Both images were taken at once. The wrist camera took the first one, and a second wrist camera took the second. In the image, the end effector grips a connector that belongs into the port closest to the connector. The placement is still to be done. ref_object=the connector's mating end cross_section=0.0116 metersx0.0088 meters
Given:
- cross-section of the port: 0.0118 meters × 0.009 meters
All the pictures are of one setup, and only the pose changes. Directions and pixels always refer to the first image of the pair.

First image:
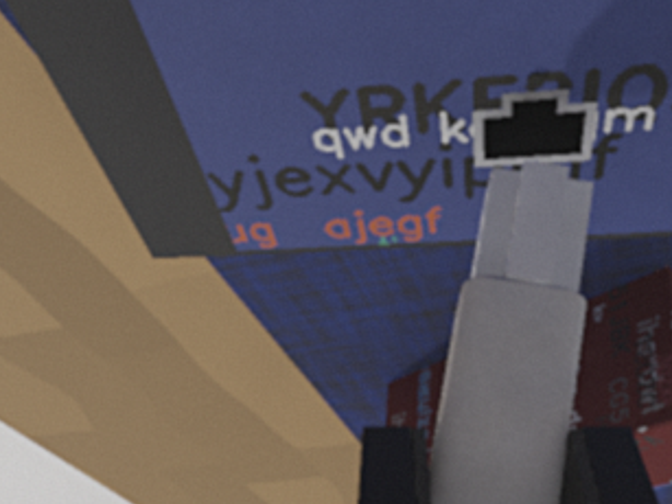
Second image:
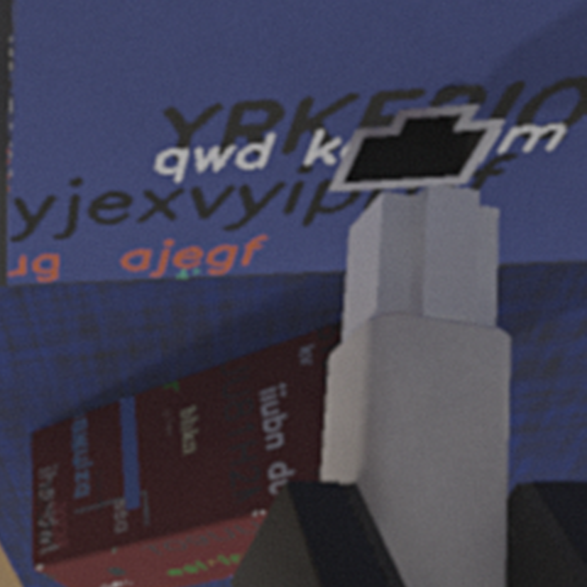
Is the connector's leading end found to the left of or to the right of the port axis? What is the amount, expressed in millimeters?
0 mm

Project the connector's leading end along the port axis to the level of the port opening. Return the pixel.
[536, 145]

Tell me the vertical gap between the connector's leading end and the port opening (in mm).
7

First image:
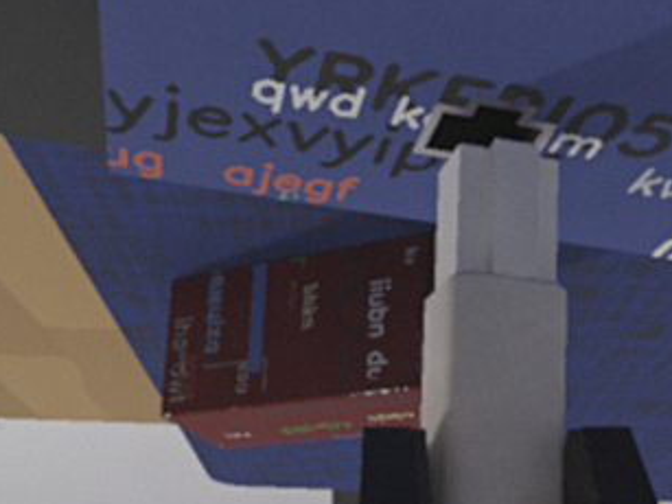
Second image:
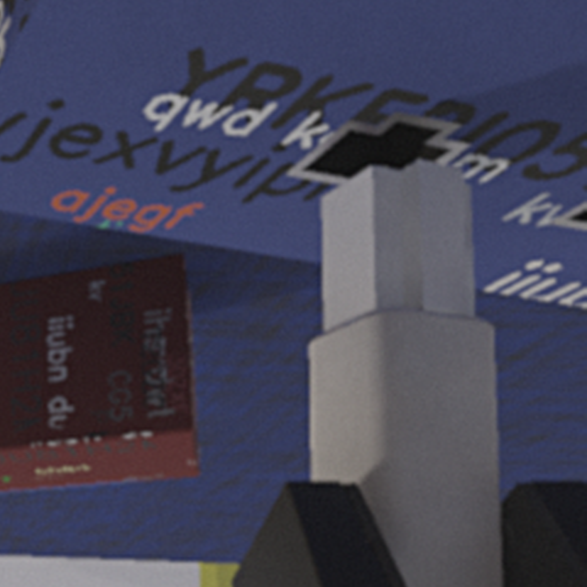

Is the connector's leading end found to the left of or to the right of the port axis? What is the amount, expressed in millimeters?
2 mm right

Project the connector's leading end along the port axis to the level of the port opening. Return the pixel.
[497, 139]

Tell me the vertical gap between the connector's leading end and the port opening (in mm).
3

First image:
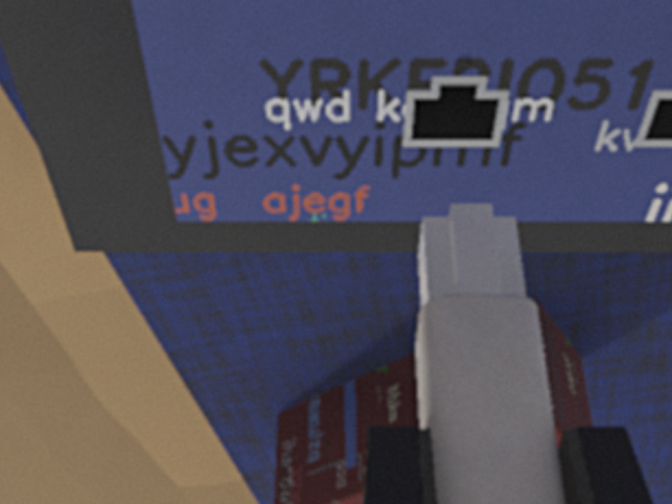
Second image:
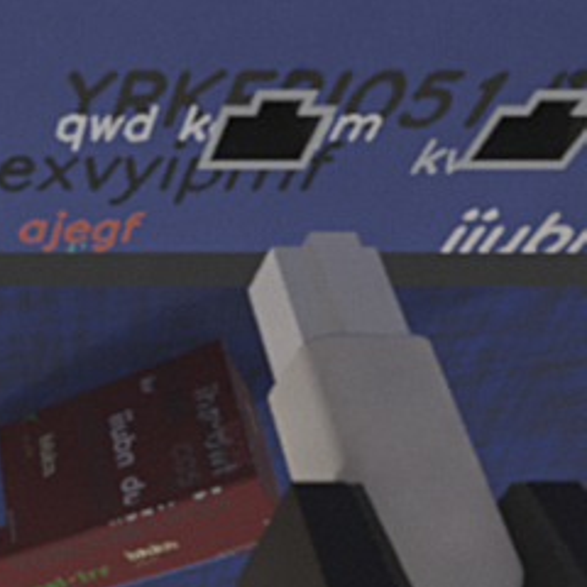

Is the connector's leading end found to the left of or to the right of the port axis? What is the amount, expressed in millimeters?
0 mm

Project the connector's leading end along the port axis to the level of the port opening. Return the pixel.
[454, 119]

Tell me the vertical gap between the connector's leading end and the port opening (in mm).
23
